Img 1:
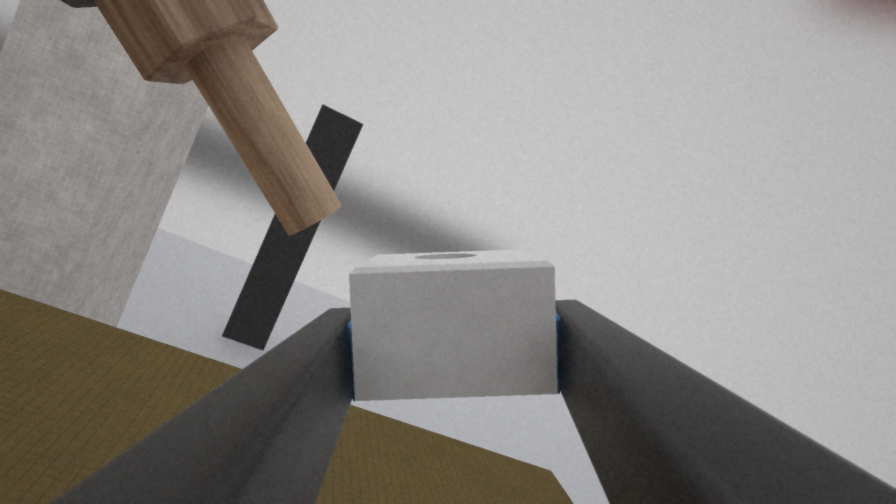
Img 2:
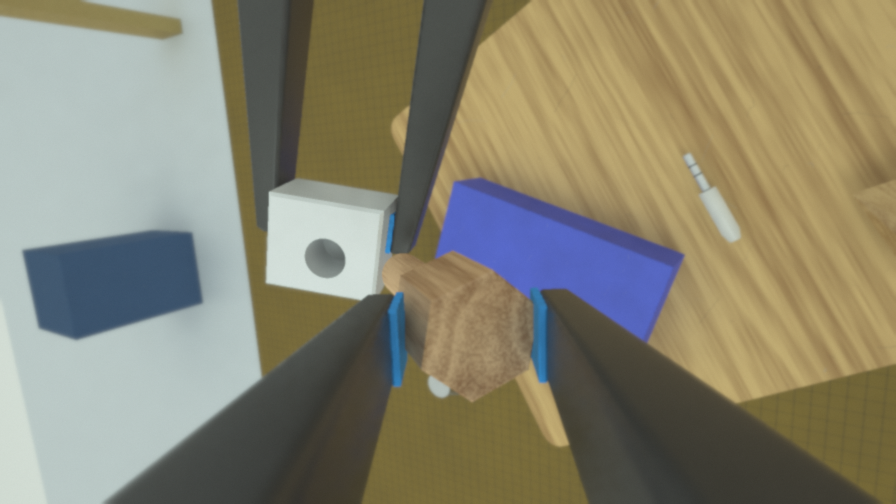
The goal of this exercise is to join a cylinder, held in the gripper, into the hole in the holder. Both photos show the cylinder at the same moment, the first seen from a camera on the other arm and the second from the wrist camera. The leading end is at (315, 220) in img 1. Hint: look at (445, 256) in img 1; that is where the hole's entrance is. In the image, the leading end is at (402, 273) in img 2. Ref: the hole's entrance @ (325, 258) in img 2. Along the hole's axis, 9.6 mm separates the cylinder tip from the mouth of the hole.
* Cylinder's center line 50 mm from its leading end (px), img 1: (189, 8)
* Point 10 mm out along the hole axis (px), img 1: (443, 213)
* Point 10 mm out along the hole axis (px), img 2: (315, 268)
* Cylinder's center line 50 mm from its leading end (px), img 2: (457, 317)
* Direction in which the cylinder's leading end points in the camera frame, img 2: [-0.35, -0.18, 0.92]
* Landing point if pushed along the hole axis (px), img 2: (407, 263)
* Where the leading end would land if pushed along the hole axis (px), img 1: (317, 262)

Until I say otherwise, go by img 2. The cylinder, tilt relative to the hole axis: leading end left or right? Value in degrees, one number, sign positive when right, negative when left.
-27

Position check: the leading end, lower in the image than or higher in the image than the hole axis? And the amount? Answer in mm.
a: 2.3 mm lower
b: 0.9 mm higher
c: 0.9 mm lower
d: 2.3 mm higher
c

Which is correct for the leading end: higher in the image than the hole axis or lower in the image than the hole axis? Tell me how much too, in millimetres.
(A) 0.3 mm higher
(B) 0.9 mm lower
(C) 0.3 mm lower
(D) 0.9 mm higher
B

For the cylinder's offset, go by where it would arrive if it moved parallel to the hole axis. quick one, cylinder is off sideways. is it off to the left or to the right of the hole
to the right

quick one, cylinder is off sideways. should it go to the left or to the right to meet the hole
to the left

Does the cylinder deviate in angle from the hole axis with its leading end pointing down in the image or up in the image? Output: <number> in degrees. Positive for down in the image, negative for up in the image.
7

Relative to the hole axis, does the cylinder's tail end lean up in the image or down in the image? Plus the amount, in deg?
Up, 7°
